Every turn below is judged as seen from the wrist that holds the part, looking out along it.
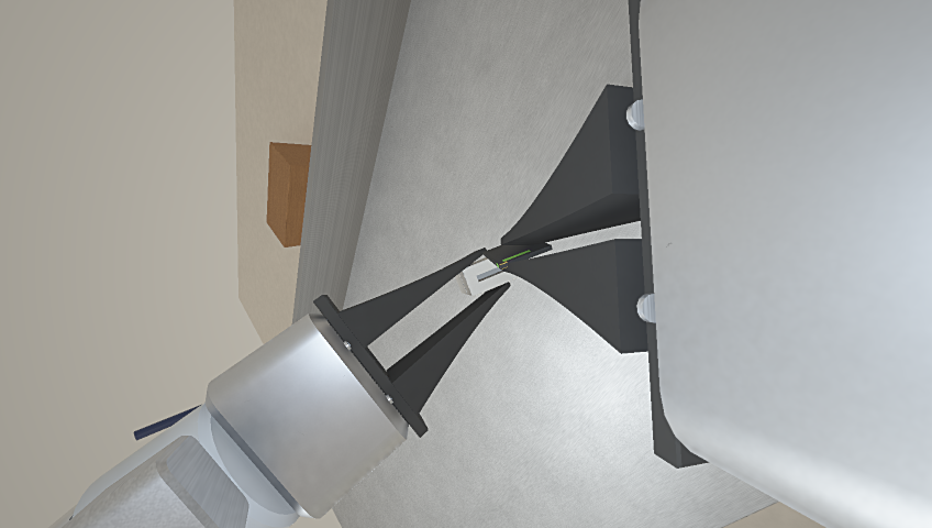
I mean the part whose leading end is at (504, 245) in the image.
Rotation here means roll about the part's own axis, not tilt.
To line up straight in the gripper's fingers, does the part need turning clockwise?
Yes
